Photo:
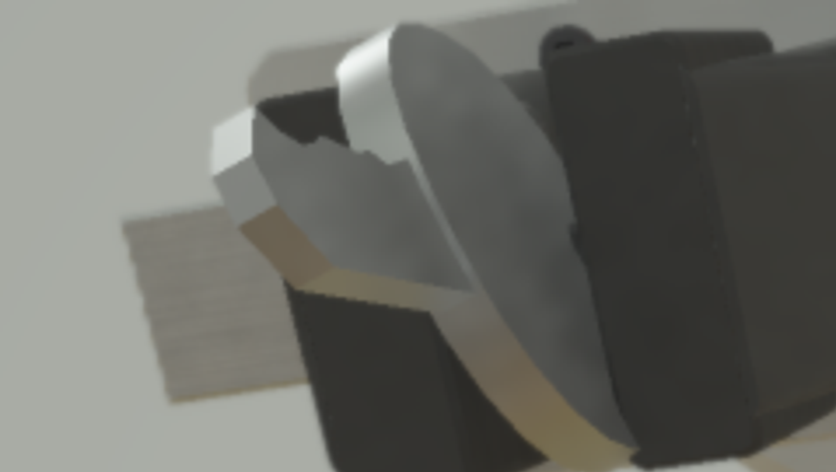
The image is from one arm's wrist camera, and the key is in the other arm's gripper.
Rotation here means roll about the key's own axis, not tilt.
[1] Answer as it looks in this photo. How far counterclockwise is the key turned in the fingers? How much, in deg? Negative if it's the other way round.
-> 18.7
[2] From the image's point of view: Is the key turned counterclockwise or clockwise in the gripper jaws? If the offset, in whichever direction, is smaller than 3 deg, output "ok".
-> Counterclockwise
